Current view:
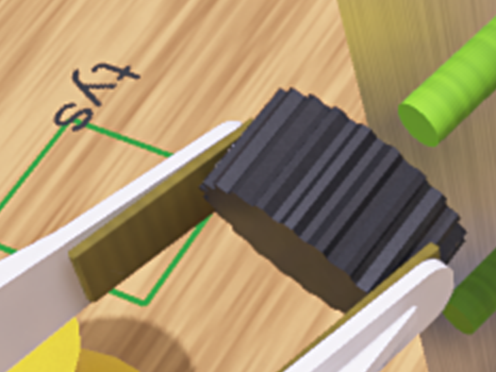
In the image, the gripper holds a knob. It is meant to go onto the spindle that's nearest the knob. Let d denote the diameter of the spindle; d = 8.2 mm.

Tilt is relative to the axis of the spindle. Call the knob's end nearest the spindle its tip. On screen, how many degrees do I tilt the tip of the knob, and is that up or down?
8.3°, down

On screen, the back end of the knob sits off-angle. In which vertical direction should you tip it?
Up

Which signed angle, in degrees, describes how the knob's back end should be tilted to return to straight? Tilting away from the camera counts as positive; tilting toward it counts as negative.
-7.9°

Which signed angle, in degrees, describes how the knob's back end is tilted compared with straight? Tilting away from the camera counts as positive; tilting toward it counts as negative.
+7.9°

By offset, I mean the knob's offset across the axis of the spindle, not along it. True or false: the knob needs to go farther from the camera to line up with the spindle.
True

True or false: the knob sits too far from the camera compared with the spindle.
False

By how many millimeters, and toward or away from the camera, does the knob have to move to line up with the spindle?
1.4 mm away from the camera.
